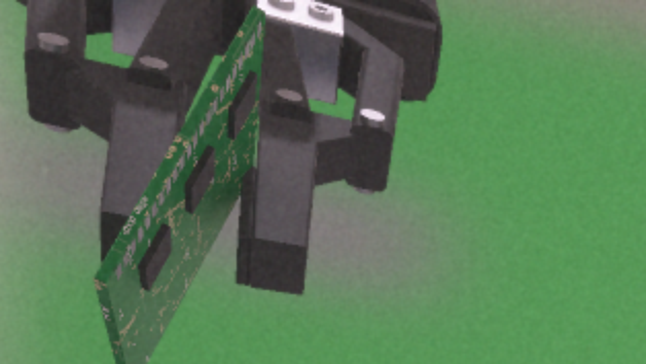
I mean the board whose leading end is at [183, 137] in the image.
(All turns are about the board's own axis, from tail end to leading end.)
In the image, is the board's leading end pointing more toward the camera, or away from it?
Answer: toward

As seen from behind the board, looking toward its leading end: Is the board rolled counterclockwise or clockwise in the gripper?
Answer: counterclockwise

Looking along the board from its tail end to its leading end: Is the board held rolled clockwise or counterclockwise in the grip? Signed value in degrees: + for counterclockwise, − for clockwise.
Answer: +20
